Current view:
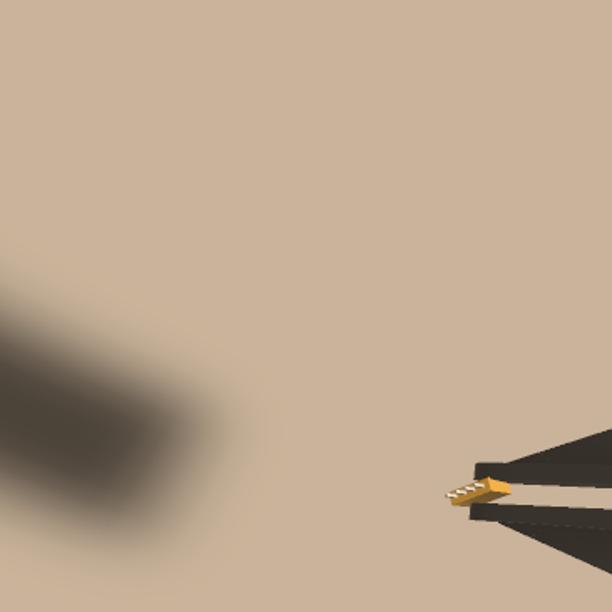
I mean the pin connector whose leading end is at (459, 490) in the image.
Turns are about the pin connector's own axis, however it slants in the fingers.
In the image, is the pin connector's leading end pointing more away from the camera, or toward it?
Toward
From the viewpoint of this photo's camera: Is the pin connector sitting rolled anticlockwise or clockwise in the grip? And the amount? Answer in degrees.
22 degrees anticlockwise
